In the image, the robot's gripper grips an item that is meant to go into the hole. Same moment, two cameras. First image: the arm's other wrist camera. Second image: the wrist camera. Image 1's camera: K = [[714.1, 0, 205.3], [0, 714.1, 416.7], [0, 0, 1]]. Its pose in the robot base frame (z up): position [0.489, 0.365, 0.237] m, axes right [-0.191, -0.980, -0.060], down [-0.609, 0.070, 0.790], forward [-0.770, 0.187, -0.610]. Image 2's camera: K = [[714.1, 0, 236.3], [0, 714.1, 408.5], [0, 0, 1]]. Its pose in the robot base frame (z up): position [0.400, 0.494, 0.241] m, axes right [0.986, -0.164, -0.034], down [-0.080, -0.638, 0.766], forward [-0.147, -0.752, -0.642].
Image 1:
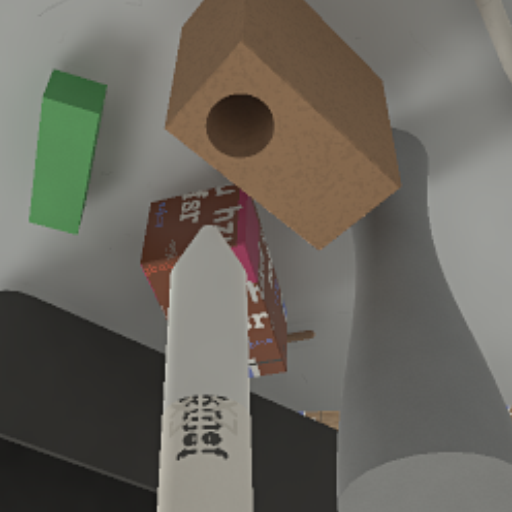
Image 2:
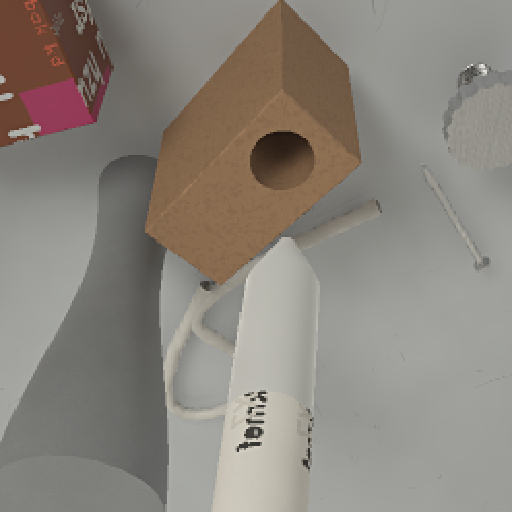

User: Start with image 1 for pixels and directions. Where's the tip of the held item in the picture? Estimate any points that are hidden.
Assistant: (209, 231)
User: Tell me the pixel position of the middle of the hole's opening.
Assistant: (240, 126)
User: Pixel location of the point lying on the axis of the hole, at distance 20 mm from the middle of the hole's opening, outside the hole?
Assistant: (237, 170)
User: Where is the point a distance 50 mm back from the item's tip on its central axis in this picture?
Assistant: (206, 415)
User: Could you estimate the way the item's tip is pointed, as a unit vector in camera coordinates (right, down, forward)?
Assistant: [0.01, -0.83, 0.55]
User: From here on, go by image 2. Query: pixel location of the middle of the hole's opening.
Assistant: (282, 161)
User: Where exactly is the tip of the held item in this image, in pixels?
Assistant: (286, 244)
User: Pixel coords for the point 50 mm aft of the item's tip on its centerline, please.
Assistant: (269, 414)
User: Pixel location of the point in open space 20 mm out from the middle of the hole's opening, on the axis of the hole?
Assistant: (282, 203)
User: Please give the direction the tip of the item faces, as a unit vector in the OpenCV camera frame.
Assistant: [0.11, -0.79, 0.60]
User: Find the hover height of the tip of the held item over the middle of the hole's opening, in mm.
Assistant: 44.8 mm
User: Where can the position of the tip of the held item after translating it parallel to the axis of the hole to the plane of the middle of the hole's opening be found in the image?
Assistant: (284, 142)
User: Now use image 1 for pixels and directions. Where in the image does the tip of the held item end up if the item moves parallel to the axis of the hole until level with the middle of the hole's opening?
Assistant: (218, 125)
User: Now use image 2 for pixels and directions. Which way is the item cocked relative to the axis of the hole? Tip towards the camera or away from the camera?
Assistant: Towards
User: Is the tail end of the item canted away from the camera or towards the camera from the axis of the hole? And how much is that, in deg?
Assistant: Away, 2°
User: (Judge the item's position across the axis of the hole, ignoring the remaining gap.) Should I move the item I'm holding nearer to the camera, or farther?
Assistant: I should move it farther.
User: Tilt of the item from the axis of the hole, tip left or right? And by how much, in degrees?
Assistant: Right, 4°
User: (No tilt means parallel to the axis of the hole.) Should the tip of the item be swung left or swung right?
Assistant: It should be swung left.
